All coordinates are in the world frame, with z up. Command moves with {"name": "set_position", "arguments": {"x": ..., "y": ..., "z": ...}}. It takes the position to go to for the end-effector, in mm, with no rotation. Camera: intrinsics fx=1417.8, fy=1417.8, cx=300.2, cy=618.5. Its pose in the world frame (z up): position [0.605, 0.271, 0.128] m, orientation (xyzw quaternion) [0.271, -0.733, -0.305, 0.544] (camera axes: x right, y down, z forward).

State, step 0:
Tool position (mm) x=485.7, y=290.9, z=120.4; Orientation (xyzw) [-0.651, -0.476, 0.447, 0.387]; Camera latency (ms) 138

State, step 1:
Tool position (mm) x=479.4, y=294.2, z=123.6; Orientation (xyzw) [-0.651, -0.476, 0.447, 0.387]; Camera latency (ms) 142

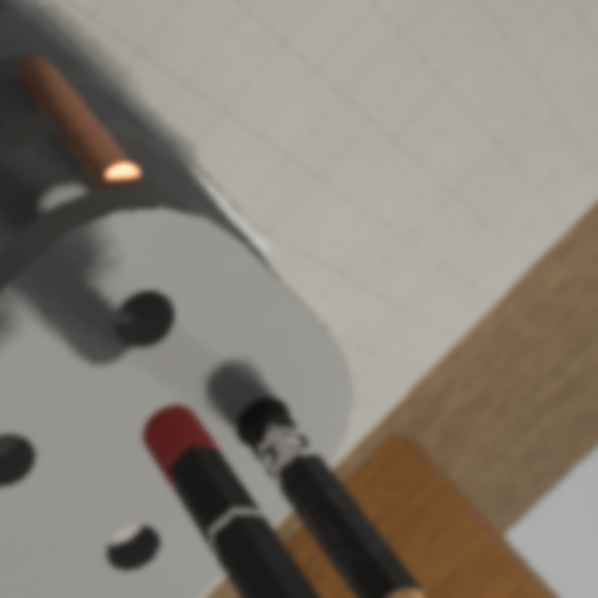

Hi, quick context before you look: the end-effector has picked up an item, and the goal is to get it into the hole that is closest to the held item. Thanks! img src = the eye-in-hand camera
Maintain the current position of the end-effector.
{"name": "set_position", "arguments": {"x": 479.4, "y": 294.2, "z": 123.6}}
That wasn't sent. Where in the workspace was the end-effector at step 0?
x=485.7, y=290.9, z=120.4
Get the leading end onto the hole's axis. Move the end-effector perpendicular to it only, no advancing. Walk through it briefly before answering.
Now at x=479.4, y=294.2, z=123.6
Move by x=1.9, y=-5.3, z=-1.0
x: 479.4 + 1.9 = 481.3
y: 294.2 - 5.3 = 288.9
z: 123.6 - 1.0 = 122.6
=> {"name": "set_position", "arguments": {"x": 481.3, "y": 288.9, "z": 122.6}}
